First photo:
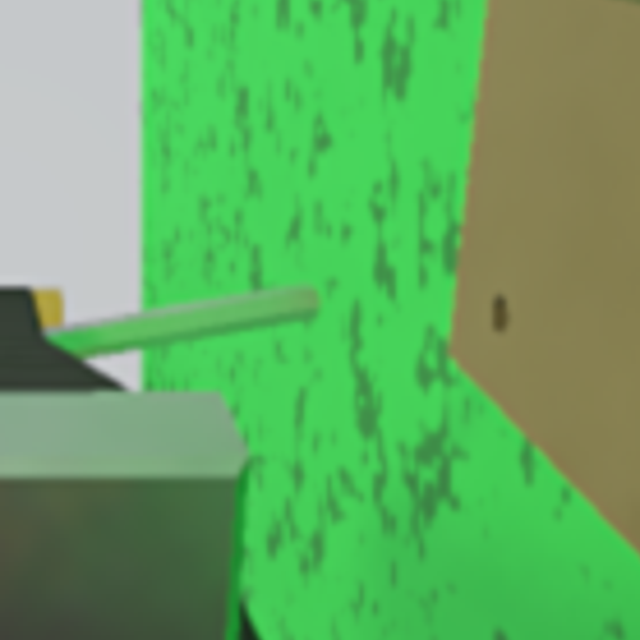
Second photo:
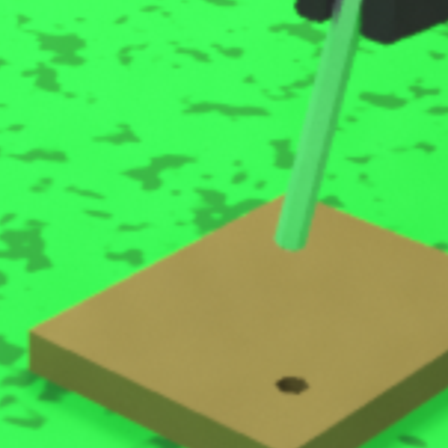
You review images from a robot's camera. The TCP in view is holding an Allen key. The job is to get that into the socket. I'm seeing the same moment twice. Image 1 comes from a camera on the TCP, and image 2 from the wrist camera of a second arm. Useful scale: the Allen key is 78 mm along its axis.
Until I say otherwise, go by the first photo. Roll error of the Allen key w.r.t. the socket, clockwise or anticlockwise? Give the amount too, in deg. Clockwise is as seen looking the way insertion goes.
Hard to tell from this view: probably between 27° clockwise and 11° anticlockwise. A closer look or another angle would help.
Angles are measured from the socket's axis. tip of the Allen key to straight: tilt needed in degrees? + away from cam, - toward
-5°
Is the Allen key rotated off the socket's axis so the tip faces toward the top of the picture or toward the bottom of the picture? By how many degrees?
10° up
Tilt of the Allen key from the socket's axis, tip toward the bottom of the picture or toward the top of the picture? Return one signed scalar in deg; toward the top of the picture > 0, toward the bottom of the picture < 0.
10
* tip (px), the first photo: (314, 300)
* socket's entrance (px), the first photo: (500, 314)
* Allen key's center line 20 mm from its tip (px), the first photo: (161, 327)
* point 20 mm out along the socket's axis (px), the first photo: (343, 314)
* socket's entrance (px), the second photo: (292, 385)
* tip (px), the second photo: (289, 245)
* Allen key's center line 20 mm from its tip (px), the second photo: (320, 125)
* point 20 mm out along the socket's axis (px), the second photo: (297, 272)
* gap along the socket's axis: 23.8 mm
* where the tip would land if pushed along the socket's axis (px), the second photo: (282, 380)
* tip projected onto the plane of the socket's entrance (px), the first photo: (502, 299)
